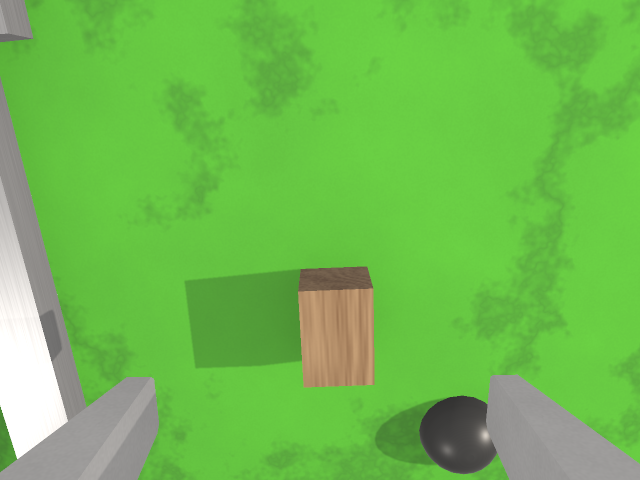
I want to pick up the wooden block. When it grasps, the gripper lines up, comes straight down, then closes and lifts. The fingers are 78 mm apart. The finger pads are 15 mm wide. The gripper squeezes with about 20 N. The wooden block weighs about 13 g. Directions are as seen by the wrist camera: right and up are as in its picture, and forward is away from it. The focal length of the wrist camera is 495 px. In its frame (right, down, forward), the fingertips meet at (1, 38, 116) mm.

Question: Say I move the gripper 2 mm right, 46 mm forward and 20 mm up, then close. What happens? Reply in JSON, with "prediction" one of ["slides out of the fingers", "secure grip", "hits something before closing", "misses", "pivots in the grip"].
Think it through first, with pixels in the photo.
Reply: Open fingertips: (210, 293) and (447, 291)
Their height above the table: 25 mm
Way in: clear.
Between the pads: nothing. They close 3 mm short of it.
Answer: {"prediction": "misses"}
